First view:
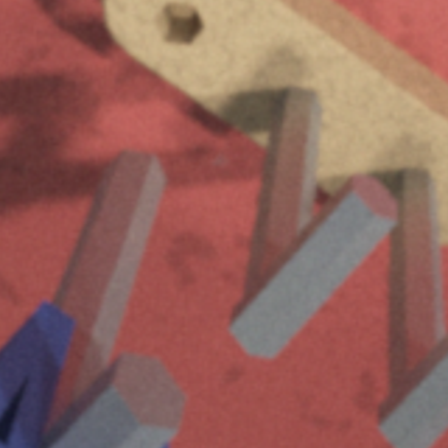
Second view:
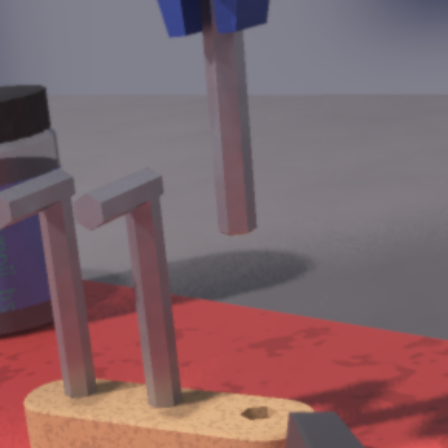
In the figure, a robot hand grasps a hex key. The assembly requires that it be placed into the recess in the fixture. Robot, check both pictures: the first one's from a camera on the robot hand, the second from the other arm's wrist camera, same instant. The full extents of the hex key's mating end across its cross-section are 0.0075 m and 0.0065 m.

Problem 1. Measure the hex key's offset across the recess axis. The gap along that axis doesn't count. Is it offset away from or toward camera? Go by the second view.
Away

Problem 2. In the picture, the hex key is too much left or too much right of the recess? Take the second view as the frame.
Too much left
